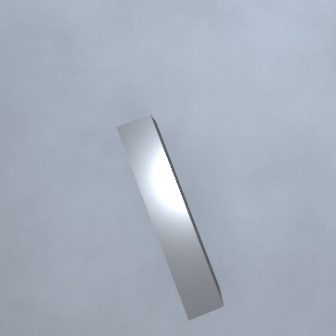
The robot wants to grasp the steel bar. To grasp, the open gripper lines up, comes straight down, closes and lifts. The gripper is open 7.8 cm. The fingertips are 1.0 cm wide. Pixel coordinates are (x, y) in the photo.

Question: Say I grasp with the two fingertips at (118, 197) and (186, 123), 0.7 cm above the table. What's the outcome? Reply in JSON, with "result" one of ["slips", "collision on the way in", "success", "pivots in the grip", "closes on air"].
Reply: {"result": "pivots in the grip"}
